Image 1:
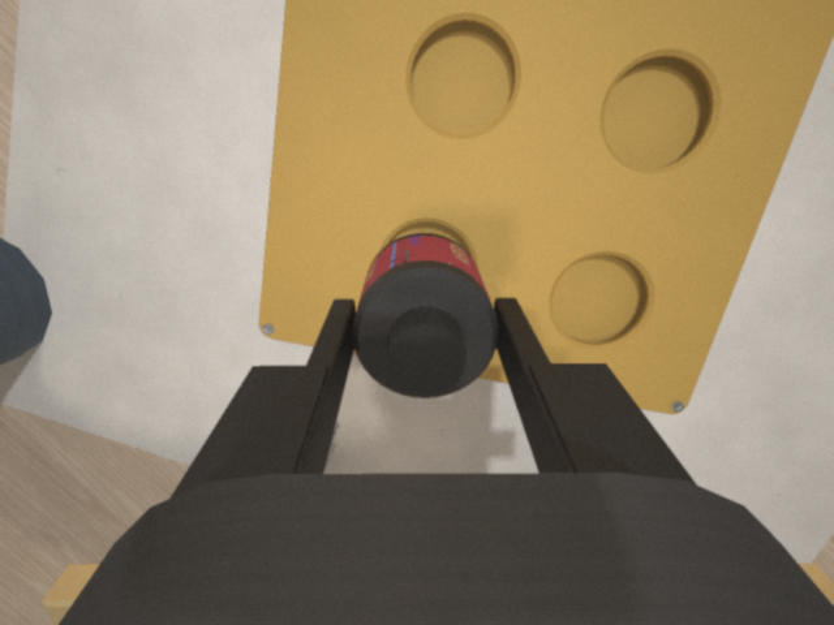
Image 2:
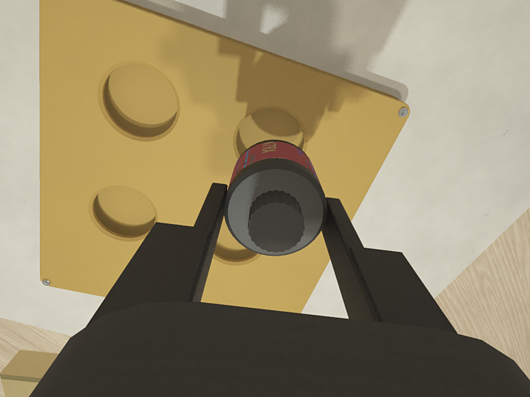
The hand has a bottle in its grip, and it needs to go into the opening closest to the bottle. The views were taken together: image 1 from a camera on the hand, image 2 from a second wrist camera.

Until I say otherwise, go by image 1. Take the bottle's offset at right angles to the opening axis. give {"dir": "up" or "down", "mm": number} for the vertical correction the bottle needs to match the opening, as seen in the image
{"dir": "down", "mm": 3}

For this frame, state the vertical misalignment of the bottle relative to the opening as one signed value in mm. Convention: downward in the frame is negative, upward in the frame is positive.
+3 mm

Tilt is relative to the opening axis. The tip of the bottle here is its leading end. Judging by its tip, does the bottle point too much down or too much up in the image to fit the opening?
up

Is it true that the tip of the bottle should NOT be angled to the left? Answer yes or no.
yes
